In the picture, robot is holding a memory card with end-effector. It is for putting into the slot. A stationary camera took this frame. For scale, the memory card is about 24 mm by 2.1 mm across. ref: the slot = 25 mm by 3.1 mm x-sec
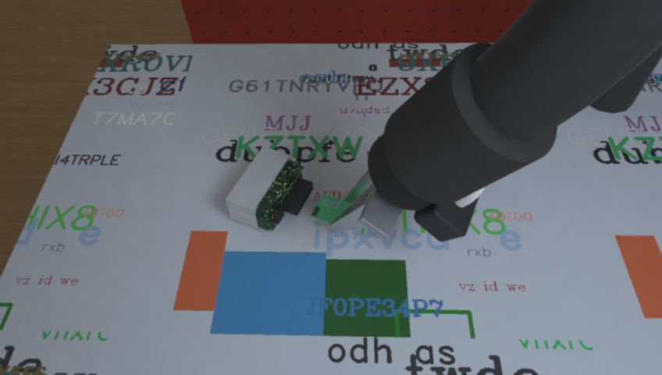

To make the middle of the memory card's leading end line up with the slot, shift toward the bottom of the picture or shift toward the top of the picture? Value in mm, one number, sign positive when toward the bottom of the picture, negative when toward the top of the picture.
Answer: -1.1
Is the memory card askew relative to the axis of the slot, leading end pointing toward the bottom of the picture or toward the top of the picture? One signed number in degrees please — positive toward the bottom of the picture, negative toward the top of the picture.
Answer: 0
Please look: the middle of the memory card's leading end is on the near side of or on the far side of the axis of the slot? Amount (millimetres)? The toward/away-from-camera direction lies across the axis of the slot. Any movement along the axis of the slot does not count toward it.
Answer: Can't tell exactly from this view: probably between 4.0 mm to the near side and 8.0 mm to the far side. A closer look or another angle would help.
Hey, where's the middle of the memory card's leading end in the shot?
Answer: [317, 204]
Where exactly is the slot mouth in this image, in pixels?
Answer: [305, 198]
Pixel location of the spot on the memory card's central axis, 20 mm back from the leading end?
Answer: [338, 212]
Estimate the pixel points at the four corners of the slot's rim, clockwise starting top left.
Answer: [311, 186], [311, 189], [298, 211], [298, 209]
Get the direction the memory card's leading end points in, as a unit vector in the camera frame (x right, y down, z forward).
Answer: [-0.91, -0.31, 0.27]
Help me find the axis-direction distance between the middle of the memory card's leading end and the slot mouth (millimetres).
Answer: 9.8 mm
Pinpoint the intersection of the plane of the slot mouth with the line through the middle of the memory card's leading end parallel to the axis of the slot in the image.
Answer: [306, 200]
